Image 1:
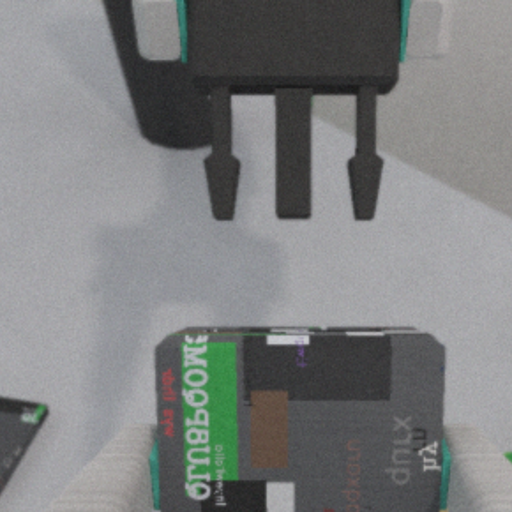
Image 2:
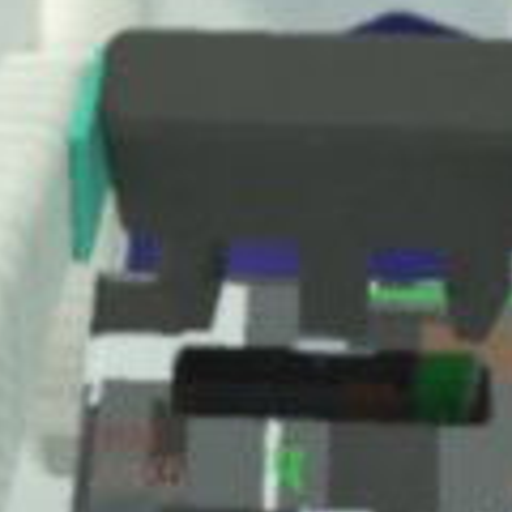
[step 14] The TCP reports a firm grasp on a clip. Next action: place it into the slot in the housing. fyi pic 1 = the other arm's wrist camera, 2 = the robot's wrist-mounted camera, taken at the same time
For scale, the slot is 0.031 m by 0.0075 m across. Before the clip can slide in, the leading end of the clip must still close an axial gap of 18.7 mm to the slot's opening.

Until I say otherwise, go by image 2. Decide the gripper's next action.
It's lined up and straight, so push it straight in.
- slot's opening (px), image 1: (294, 330)
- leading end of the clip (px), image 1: (293, 218)
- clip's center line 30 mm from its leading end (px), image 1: (293, 25)
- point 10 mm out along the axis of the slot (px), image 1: (293, 271)
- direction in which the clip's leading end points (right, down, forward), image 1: [0.00, 0.98, 0.19]
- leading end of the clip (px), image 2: (333, 305)
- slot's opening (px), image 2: (331, 384)
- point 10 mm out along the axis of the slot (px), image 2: (332, 344)
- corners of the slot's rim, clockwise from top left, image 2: (173, 342), (492, 353), (493, 427), (167, 416)
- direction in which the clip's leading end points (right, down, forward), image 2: [0.00, 0.53, 0.85]
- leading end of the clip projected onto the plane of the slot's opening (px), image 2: (331, 384)
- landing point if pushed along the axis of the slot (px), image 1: (294, 330)
